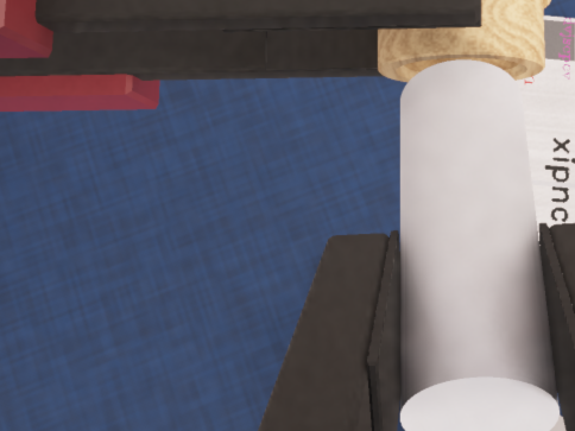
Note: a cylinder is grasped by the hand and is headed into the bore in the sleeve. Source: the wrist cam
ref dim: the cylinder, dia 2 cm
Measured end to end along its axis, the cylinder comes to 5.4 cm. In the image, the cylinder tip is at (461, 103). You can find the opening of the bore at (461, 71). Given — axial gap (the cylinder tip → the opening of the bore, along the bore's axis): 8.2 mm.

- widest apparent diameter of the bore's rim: 116 px
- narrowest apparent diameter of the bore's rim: 22 px
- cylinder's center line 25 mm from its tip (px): (468, 227)
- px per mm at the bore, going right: 5.6
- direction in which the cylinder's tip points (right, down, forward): [-0.01, -0.70, 0.72]
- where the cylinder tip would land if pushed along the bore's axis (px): (460, 54)
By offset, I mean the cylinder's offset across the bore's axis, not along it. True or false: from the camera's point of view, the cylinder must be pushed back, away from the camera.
True
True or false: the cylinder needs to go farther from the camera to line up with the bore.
True
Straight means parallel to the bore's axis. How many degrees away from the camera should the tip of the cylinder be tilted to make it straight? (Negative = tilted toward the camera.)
-34°
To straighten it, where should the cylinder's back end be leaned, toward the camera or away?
It should be leaned away from the camera.
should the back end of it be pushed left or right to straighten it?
left
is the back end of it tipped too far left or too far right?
right
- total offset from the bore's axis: 14.1 mm
